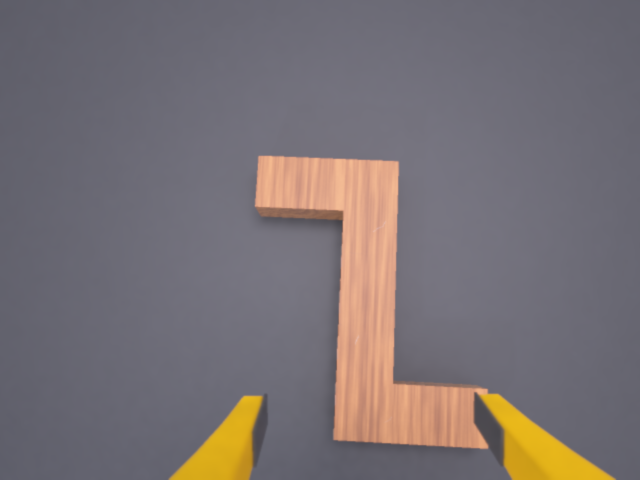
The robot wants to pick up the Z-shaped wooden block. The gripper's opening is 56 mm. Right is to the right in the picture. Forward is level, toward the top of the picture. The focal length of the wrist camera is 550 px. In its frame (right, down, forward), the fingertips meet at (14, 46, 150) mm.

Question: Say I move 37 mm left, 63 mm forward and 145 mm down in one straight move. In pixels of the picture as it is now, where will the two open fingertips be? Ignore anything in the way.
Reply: (233, 256) and (334, 255)

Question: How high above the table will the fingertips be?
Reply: 1 mm

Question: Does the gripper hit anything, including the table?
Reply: Yes

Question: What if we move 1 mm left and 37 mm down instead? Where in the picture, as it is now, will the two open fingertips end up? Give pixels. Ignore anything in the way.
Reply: (276, 394) and (442, 393)

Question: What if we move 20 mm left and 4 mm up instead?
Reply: (189, 410) and (399, 409)

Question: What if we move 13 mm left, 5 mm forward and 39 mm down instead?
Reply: (244, 378) and (406, 377)

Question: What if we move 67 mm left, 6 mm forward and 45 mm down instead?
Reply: (95, 375) and (251, 374)

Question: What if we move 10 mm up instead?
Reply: (263, 413) and (483, 412)

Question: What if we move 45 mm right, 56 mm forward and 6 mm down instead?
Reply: (422, 212) and (611, 209)

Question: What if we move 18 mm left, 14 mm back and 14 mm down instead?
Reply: (211, 451) and (401, 450)
